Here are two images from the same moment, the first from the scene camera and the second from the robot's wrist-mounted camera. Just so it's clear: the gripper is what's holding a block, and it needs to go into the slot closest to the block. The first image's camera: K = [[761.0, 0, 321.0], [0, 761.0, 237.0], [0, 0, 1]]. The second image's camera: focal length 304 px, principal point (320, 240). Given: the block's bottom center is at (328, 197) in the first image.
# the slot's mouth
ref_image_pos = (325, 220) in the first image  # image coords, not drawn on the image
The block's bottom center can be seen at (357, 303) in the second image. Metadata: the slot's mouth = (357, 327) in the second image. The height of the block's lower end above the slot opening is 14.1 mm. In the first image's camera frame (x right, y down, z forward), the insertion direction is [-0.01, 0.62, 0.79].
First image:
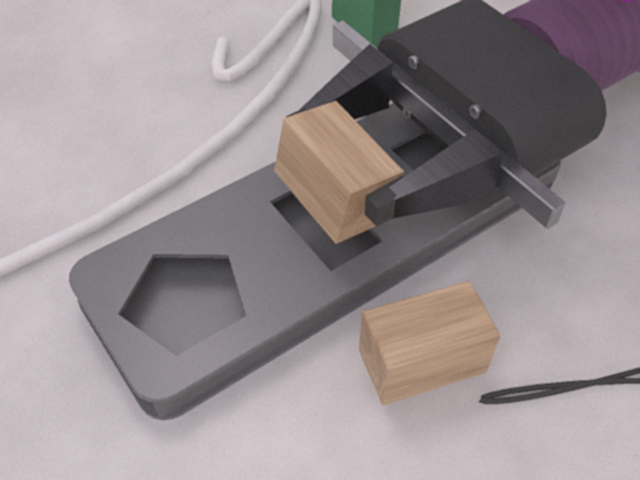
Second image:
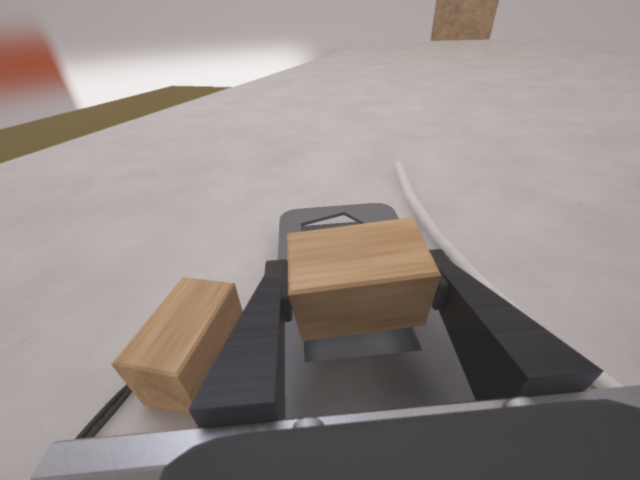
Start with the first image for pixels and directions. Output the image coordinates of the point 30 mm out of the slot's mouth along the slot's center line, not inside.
(326, 167)
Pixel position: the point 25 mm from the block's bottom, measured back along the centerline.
(342, 148)
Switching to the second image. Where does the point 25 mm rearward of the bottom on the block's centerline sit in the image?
(356, 256)
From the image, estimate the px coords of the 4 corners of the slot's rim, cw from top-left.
(302, 307), (401, 298), (422, 350), (304, 362)
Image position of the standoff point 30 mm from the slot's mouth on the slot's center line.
(360, 267)
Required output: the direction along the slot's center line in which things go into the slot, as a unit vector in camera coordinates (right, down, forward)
[0.04, 0.81, 0.59]
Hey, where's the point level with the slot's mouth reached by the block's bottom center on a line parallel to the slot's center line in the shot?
(355, 329)
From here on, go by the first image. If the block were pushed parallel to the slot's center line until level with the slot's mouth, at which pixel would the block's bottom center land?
(328, 221)
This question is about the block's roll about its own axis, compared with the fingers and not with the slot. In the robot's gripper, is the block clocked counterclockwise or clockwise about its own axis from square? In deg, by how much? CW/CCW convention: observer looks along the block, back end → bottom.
0°
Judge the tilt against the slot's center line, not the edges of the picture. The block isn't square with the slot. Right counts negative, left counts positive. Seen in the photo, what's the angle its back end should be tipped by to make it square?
9°
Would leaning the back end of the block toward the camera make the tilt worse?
No
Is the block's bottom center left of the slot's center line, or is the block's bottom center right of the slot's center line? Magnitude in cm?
Right, 0.12 cm
